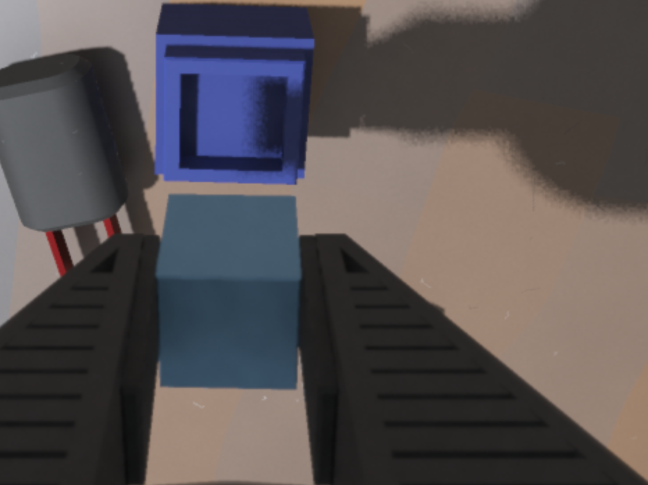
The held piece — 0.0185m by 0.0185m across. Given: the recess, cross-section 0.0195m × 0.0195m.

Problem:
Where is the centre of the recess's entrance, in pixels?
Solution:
[232, 123]
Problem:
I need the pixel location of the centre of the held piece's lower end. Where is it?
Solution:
[232, 246]
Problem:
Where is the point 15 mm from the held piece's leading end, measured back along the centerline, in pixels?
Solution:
[229, 310]
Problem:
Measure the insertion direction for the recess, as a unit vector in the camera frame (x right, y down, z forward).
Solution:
[0.00, -0.39, 0.92]
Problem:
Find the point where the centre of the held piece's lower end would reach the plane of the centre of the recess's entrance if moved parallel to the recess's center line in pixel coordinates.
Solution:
[231, 140]
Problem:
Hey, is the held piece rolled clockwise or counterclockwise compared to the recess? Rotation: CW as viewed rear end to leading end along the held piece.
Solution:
counterclockwise
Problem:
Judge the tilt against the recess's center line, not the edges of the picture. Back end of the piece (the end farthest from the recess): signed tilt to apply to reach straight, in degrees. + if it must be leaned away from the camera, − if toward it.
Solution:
-2°
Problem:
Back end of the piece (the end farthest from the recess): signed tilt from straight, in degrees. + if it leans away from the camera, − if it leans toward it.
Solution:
2°
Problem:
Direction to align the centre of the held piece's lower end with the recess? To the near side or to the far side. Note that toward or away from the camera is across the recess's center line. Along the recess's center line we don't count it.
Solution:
near side
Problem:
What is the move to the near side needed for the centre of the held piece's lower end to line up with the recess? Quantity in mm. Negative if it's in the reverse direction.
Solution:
3.5
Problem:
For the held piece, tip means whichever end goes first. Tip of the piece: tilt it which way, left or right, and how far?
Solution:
2° to the left
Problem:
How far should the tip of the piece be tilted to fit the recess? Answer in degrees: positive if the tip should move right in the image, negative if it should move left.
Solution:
-2°
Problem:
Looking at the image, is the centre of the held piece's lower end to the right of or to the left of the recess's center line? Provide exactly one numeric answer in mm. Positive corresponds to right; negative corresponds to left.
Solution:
-0.2
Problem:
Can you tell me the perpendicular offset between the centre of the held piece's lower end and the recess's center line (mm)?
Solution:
3.5
